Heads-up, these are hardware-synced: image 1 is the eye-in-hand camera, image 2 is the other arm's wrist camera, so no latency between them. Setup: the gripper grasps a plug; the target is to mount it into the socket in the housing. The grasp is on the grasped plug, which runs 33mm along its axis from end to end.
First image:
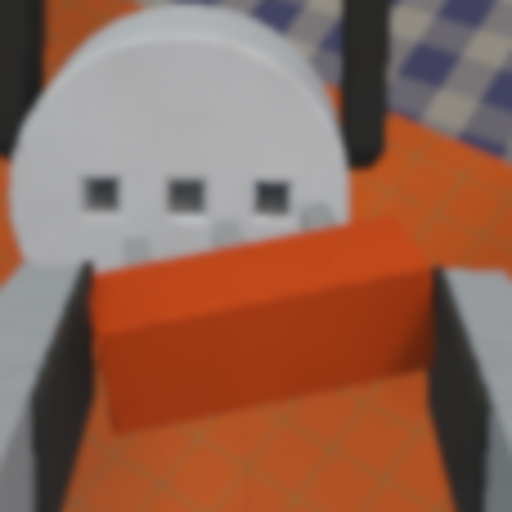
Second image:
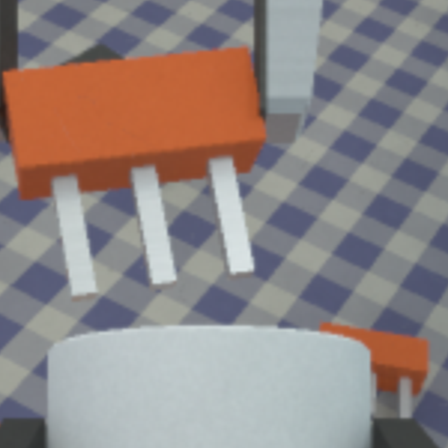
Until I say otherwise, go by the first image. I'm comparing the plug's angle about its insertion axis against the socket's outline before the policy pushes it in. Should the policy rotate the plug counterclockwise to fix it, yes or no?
No.
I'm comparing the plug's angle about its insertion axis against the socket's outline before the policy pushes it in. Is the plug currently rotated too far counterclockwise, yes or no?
Yes.
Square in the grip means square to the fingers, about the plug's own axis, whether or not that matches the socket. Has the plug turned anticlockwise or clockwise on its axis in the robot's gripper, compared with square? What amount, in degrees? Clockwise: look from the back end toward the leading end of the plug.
anticlockwise, 8°
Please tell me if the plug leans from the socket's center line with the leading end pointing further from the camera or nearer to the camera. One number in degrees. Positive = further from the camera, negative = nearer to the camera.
-2
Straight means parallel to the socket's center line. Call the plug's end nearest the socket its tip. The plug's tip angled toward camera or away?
toward
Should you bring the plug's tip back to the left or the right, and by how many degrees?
The right, 11°
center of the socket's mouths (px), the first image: [186, 199]
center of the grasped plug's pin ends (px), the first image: [225, 232]
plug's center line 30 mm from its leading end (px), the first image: [267, 336]
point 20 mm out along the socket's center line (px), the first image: [176, 248]
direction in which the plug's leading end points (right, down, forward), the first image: [-0.18, -0.30, 0.94]
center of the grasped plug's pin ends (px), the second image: [163, 286]
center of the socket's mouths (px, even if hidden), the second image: [202, 351]
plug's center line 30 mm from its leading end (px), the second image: [128, 99]
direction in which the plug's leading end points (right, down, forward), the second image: [0.19, 0.97, -0.13]
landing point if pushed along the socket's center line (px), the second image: [163, 353]
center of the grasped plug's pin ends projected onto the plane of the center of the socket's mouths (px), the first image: [228, 209]
